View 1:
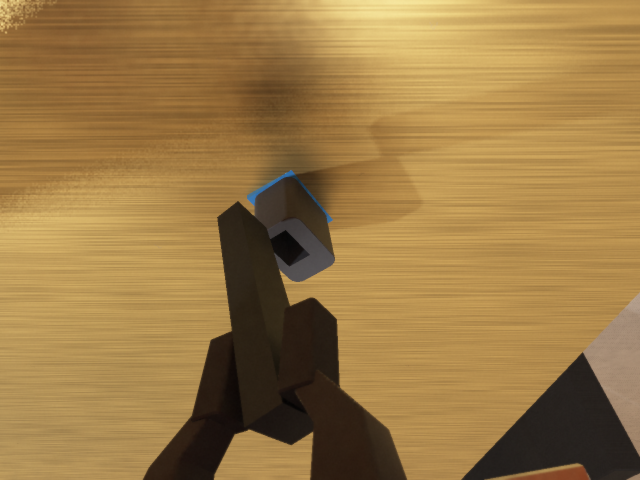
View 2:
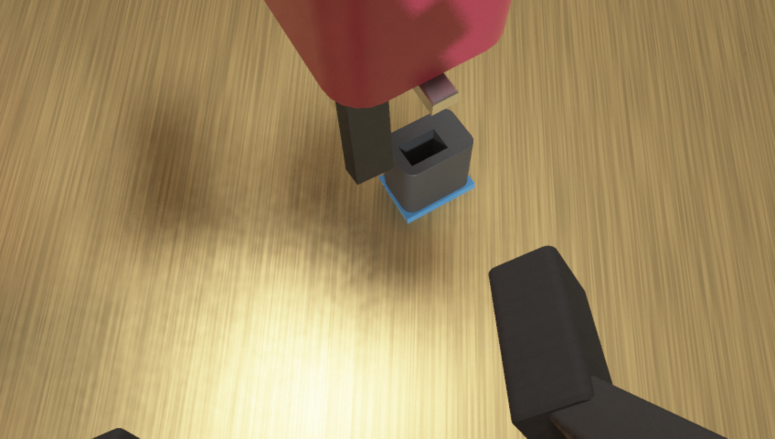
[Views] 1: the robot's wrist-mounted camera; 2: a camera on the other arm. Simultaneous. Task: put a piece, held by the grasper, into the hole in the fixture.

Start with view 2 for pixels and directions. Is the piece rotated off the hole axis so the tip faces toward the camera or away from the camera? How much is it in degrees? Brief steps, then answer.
If it were straight, the piece would be seen about 33° from end-on
It's seen about 43° from end-on
Its rear end leans 43 - 33 = 10° away from the camera, so its tip points toward the camera
Answer: toward, 10°
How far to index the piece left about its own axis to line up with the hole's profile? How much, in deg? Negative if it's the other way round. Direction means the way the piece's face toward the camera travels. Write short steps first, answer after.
Across its tip, its midline runs from (351, 177) to (387, 160)
Matched to the hole, that would run from (351, 177) to (387, 160)
So it's rolled about 0°
Answer: 0
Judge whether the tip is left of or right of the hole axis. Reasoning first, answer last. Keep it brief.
Tip at (369, 168), hole at (423, 147)
Gap along the axis ≈ 8.0 mm
Pushed straight in, it lands at (370, 178)
Its miss has a component of 53.1 px left
Scale that way ≈ 2.17 px/mm
Offset = 53.1 / 2.17 = 24.5 mm
Answer: left
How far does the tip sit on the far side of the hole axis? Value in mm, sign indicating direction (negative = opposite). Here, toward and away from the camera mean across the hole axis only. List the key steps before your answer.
View 2: tip at (369, 168), hole at (423, 147)
View 1: tip at (242, 222), hole at (287, 249)
Let g be the gap along the axis, d the offset away from view 2's camera, and s the offset to the right in view 2
s ≈ -24.5 mm
In view 2 it looks -10.4 mm out along the axis: 0.57 g + 0.82 d + 0.06 s = -10.4
In view 1 it looks -12.2 mm out along the axis: 0.66 g - 0.05 d + 0.75 s = -12.2
Solving: g = 8.1 mm, d = -16.5 mm
Answer: -16.5
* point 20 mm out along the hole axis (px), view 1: (289, 279)
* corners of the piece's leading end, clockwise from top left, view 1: (217, 217), (237, 200), (266, 227), (246, 242)
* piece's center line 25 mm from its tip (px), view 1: (250, 260)
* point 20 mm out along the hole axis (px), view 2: (424, 121)
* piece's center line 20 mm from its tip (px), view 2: (365, 136)
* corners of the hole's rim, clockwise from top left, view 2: (397, 147), (433, 128), (448, 147), (411, 166)
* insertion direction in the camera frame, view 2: [0.02, 0.47, 0.88]
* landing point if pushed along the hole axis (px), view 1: (243, 211)
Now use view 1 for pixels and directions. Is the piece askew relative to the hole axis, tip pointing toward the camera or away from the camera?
away
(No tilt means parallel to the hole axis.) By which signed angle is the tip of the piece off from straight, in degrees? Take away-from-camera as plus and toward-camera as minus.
+3°
